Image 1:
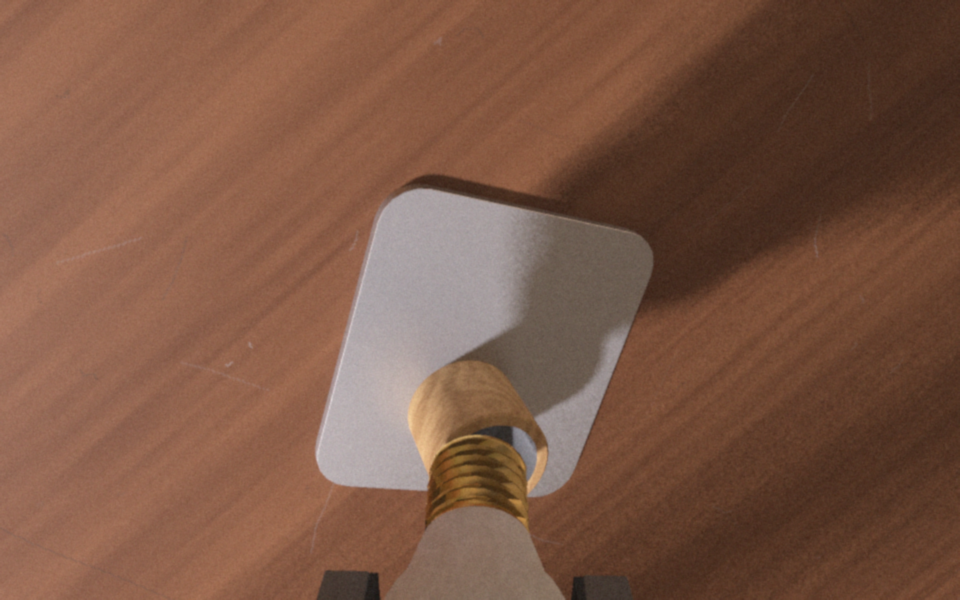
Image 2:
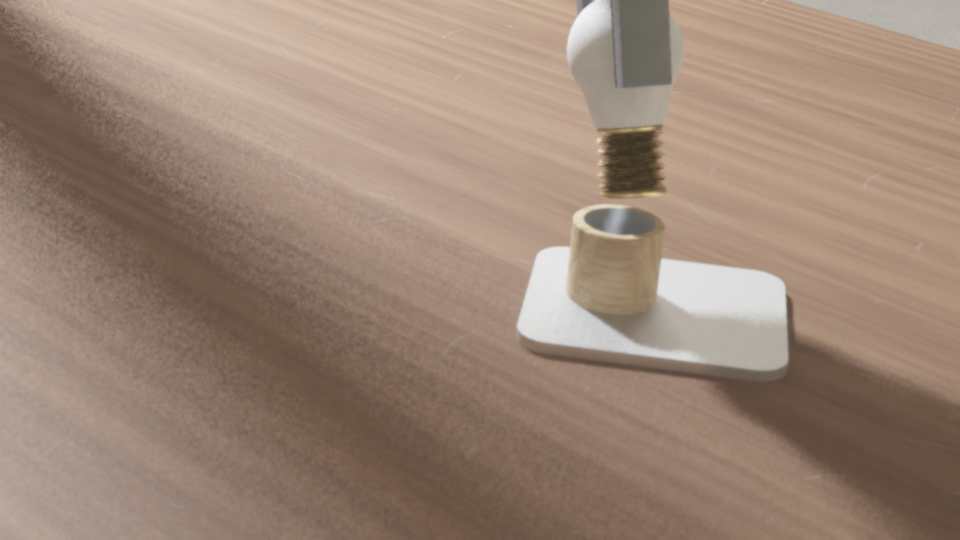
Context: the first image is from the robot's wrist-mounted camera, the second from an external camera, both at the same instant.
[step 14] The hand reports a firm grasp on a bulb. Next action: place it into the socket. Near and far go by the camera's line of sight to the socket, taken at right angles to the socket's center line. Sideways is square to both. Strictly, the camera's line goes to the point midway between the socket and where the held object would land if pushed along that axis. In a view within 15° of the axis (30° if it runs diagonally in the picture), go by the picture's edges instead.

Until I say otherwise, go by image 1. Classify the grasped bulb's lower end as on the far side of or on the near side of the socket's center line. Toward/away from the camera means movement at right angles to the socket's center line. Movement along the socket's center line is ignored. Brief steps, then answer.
Image 1: leading end at (477, 469), socket at (491, 466)
Image 2: leading end at (633, 195), socket at (619, 221)
Let g be the gap along the axis, d the offset away from image 1's camera, and s the offset to the right in image 1
s ≈ -2.5 mm
In image 1 it looks -0.7 mm out along the axis: 0.66 g + 0.75 d + 0.01 s = -0.7
In image 2 it looks 6.7 mm out along the axis: 0.93 g - 0.23 d - 0.29 s = 6.7
Solving: g = 5.1 mm, d = -5.4 mm
So: Near side
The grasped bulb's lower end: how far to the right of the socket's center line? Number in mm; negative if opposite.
-2.5
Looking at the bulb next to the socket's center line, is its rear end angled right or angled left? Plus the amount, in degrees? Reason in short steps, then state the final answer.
Leading end at (477, 469)
20 mm back along its center line: (476, 561)
If it were straight, that would be at (517, 548)
The difference has a component of 42.6 px left
At about 6.65 px/mm, that's 42.6 / 6.65 = 6.4 mm
Its rear end leans asin(6.4 / 20) = 19° that way, so its leading end points right
So: 19° left
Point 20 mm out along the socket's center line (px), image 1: (530, 540)
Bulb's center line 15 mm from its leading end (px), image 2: (629, 133)
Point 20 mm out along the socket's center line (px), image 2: (628, 143)
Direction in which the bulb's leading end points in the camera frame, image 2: [0.07, 0.99, 0.12]
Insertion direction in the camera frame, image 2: [-0.08, 0.91, 0.41]
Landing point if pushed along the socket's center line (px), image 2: (631, 214)
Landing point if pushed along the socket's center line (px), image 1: (469, 452)
